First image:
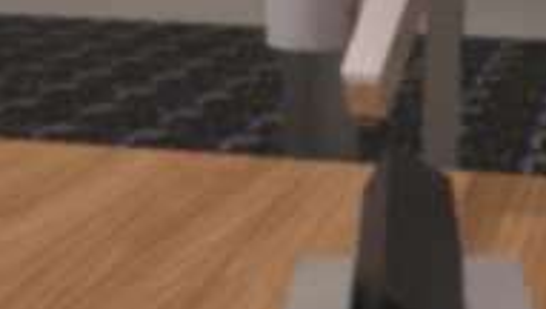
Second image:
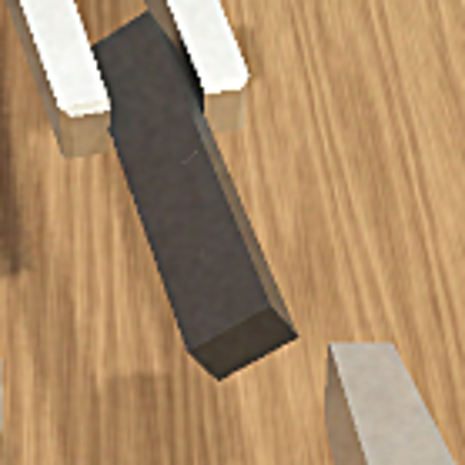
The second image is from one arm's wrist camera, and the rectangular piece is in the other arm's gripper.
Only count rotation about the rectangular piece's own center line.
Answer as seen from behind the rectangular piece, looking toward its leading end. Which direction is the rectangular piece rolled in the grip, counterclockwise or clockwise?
Clockwise

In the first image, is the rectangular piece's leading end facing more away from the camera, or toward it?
Away

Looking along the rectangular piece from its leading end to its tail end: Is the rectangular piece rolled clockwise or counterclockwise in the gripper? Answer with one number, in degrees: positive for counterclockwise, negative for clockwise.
+30

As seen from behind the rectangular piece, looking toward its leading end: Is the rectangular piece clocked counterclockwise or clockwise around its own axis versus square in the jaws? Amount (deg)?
Clockwise, 30 deg
